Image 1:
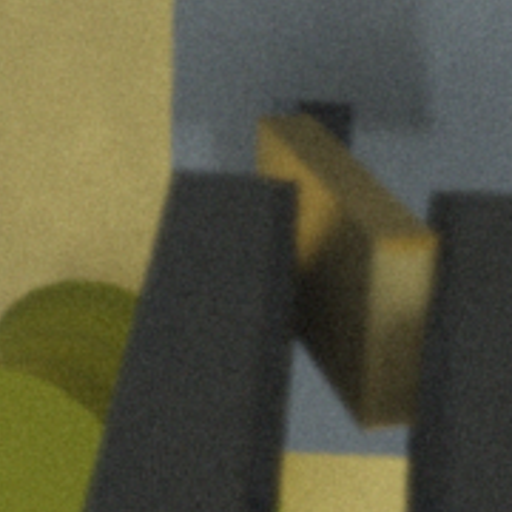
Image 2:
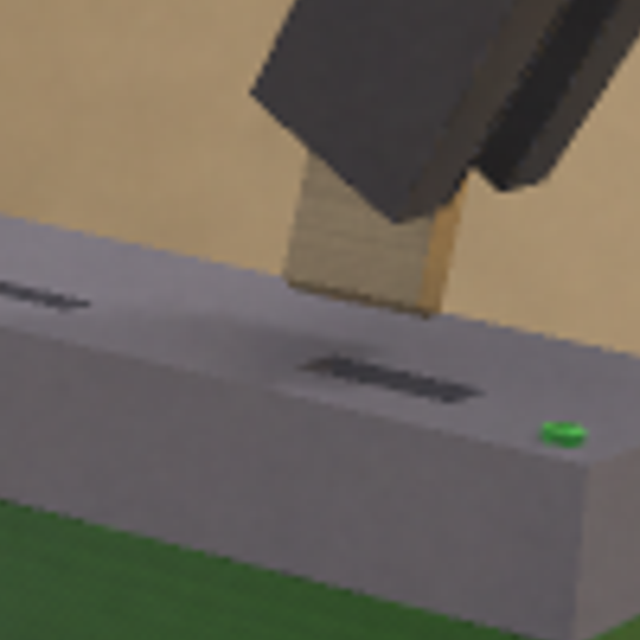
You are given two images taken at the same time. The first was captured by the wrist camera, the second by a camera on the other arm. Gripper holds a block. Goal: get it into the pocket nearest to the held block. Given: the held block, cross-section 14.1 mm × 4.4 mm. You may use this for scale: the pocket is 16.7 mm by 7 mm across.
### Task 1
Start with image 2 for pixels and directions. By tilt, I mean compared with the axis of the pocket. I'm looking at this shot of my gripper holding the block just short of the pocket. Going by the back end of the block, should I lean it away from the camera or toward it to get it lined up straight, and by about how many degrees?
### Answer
Toward the camera, 16.1°
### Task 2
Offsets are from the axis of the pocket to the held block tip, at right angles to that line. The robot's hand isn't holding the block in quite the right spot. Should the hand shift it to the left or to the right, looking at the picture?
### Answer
It should shift it to the right.
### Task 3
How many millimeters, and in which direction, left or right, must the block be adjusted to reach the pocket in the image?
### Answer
3 mm, right
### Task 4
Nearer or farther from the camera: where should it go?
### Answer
farther
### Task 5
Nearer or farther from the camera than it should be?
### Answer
nearer
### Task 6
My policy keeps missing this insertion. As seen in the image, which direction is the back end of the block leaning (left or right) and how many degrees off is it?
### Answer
Right, 8.6 degrees
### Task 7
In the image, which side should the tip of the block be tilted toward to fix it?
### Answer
Right
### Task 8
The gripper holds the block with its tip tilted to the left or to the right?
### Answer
The tip is tilted to the left.
